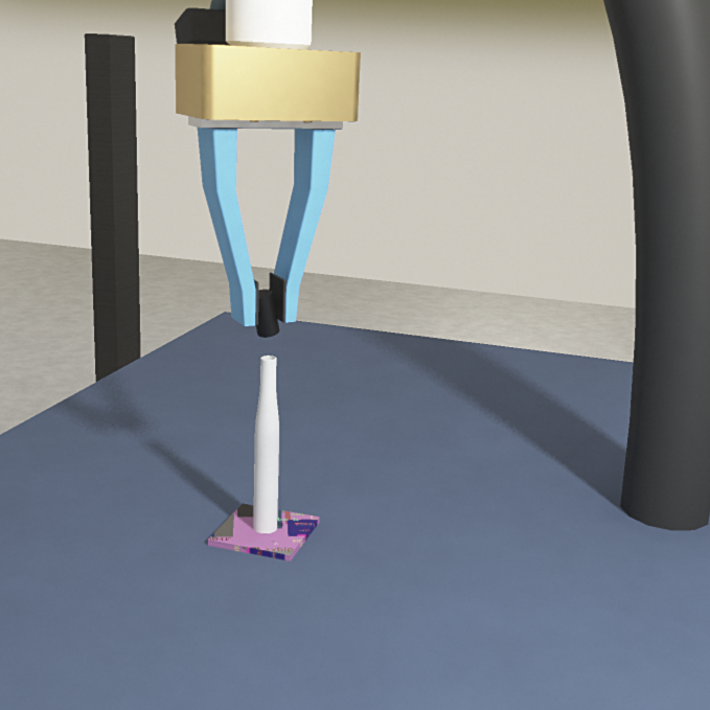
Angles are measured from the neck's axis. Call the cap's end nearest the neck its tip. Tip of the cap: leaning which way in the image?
Right
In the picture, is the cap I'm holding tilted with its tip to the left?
No
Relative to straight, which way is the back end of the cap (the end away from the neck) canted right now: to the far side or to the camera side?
Camera side
